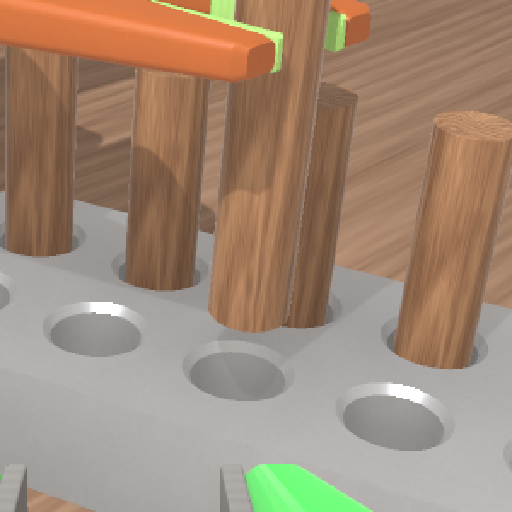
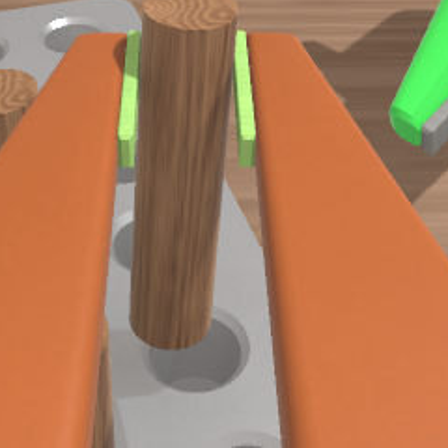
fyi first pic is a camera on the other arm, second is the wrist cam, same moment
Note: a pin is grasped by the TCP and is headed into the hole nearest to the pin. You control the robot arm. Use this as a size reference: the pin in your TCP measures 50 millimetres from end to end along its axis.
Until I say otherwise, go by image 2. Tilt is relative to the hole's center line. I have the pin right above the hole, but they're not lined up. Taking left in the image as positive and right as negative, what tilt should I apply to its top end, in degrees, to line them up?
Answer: 3°

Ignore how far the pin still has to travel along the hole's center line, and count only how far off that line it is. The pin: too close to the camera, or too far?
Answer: Too close

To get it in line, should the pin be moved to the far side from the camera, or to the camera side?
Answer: To the far side from the camera, 1.9 mm.

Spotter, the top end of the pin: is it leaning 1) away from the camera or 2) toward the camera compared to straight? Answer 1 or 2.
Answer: 1

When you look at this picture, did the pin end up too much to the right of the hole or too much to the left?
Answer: left

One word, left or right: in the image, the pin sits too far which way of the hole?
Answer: left

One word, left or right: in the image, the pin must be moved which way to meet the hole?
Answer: right
